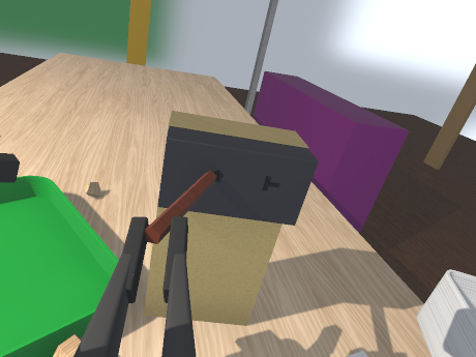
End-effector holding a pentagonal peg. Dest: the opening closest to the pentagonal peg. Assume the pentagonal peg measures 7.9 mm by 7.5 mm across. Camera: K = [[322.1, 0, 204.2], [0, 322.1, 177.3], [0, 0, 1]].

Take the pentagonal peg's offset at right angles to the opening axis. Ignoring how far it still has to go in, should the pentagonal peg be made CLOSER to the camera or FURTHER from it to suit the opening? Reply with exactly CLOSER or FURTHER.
FURTHER
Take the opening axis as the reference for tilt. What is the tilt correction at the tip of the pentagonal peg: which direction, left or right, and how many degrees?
Left, 21°
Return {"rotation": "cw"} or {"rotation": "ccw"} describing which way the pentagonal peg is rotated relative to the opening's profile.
{"rotation": "ccw"}
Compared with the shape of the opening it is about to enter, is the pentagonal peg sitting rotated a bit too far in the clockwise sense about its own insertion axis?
No
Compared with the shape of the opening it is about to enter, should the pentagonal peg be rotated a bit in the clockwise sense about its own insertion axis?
Yes
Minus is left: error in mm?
-3.9 mm
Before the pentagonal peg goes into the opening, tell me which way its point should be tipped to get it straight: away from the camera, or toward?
Toward
